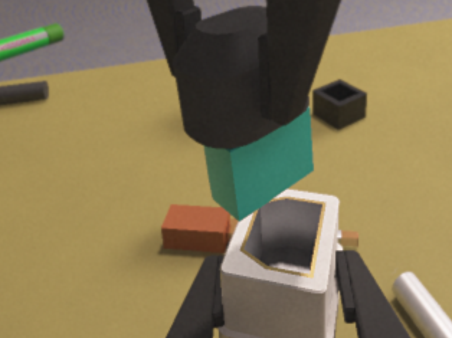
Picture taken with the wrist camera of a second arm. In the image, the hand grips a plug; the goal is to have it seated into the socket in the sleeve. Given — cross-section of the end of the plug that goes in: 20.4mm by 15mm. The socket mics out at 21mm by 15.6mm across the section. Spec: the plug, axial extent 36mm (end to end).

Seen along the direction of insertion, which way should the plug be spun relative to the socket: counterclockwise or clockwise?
It should be spun counterclockwise.

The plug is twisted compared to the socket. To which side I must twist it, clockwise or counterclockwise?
Counterclockwise

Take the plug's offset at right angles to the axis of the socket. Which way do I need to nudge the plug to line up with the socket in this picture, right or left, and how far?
Right, 6 mm

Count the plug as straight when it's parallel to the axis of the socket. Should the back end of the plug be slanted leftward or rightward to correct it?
It should be slanted rightward.

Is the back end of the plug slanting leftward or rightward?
It slants leftward.

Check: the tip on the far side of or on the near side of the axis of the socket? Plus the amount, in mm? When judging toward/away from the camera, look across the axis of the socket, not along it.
5 mm to the near side

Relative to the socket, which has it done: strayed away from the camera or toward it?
toward

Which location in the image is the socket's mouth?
(284, 230)

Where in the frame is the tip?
(255, 179)

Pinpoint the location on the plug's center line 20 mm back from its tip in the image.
(246, 96)

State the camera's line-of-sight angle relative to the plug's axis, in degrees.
52

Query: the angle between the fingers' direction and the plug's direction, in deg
3

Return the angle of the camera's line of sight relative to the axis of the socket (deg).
45

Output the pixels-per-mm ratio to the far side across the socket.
3.3

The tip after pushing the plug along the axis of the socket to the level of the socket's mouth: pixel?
(258, 247)
